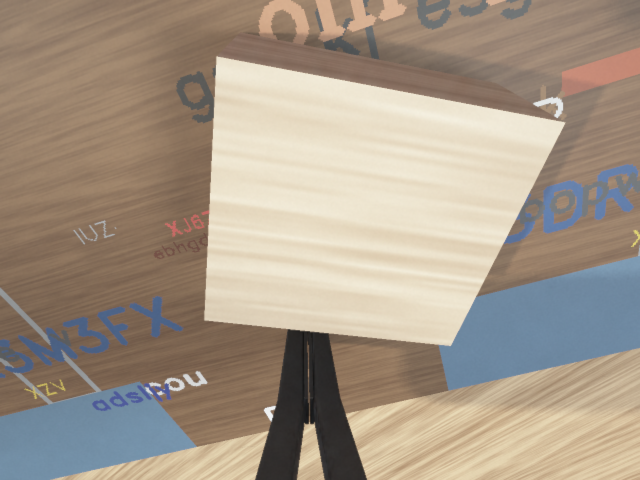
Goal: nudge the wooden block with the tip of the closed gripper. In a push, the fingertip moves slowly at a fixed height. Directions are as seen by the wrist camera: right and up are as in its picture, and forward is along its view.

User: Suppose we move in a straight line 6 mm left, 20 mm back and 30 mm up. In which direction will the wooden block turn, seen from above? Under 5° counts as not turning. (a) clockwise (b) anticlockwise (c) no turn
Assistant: a
